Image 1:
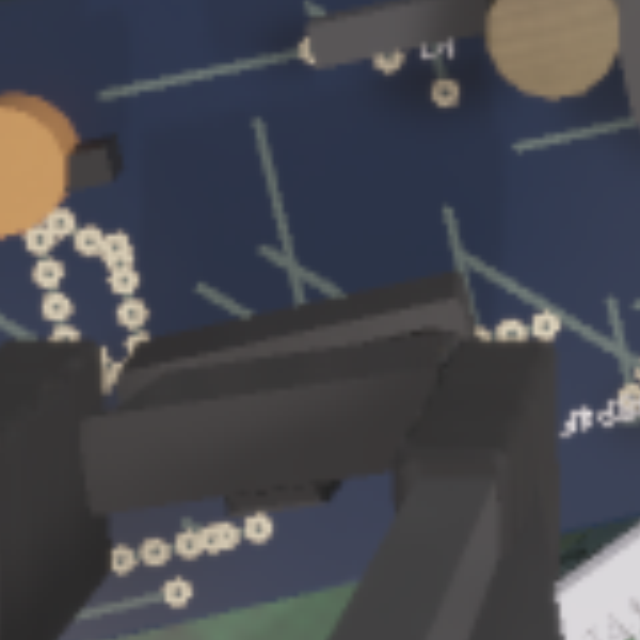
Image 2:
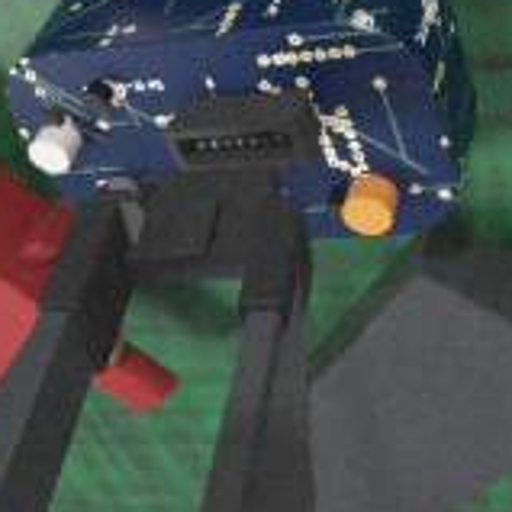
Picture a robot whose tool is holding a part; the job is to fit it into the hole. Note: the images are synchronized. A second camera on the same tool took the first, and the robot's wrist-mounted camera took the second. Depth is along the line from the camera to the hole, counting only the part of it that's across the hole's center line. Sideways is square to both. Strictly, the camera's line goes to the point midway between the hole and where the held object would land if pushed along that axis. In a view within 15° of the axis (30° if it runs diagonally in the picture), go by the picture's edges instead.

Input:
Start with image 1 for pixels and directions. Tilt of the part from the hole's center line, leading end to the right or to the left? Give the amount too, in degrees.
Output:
Right, 6°

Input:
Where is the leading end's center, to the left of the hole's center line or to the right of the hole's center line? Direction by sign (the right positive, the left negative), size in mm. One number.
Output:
+0.6

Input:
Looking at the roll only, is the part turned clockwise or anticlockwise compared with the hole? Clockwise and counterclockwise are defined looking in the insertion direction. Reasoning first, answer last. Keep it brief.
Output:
Across its leading end, its midline runs from (310, 349) to (322, 428)
Matched to the hole, that would run from (308, 350) to (325, 427)
So it's rolled about 4° clockwise
Answer: Clockwise

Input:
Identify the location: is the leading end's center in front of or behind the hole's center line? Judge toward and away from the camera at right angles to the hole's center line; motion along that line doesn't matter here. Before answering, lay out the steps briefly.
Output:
Image 1: leading end at (316, 388), hole at (302, 399)
Image 2: leading end at (221, 177), hole at (236, 148)
Let g be the gap along the axis, d the offset away from image 1's camera, and s the offset to the right in image 1
s ≈ 0.6 mm
In image 1 it looks -0.7 mm out along the axis: 0.27 g + 0.96 d - 0.01 s = -0.7
In image 2 it looks 4.5 mm out along the axis: 0.7 g - 0.7 d + 0.13 s = 4.5
Solving: g = 4.4 mm, d = -2.0 mm
Answer: In front

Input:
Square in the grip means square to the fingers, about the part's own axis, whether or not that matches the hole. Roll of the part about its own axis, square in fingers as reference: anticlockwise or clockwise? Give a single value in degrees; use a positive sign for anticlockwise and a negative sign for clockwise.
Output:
+8

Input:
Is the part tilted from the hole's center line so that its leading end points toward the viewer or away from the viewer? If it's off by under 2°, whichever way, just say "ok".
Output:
Away

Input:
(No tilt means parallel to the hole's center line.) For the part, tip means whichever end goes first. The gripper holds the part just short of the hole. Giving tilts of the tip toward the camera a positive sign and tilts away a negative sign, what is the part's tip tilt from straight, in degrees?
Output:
-4°

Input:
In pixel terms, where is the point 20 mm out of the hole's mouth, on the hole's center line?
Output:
(270, 502)

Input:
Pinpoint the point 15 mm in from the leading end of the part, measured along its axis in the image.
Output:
(270, 436)

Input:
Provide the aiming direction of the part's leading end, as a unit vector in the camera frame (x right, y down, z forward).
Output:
[-0.05, -0.03, 1.00]

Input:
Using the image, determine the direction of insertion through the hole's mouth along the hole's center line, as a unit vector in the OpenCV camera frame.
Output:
[-0.13, -0.13, 0.98]

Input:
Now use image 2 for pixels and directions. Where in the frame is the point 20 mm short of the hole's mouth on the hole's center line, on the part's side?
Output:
(191, 247)

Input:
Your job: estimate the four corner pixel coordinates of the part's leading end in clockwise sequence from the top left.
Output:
(158, 170), (274, 162), (284, 184), (170, 191)

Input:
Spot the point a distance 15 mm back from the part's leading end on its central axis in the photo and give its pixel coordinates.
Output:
(198, 261)

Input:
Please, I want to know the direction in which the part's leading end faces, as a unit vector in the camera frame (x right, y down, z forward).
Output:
[0.05, -0.78, 0.62]

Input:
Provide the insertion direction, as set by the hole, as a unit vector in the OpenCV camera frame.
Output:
[0.13, -0.71, 0.69]

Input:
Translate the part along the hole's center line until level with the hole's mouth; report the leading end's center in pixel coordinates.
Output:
(230, 157)

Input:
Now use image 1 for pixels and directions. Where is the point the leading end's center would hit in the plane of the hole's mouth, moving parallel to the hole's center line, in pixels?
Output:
(322, 369)

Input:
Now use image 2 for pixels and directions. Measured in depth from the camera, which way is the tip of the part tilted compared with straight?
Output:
Toward the camera
